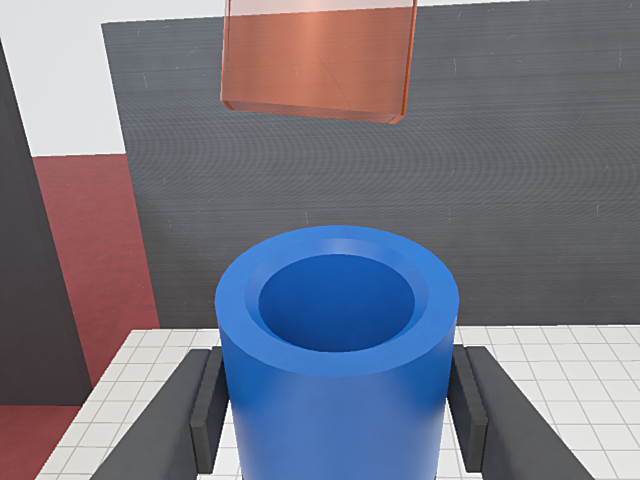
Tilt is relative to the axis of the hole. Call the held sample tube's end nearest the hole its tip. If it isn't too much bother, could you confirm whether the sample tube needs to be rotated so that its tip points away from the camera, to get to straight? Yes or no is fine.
Yes

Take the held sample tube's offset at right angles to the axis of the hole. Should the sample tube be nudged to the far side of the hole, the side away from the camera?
Yes

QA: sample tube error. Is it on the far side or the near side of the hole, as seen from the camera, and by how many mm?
Near side, 5.6 mm

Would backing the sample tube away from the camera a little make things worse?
No

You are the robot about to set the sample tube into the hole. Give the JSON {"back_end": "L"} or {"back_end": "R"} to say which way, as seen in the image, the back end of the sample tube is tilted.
{"back_end": "R"}

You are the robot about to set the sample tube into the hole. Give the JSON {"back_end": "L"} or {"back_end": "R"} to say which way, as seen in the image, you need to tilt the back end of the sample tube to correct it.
{"back_end": "L"}

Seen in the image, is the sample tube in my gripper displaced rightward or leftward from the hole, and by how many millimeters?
Leftward, 2.7 mm

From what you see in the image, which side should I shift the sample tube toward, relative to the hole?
The right

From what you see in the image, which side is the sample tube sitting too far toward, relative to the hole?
The left
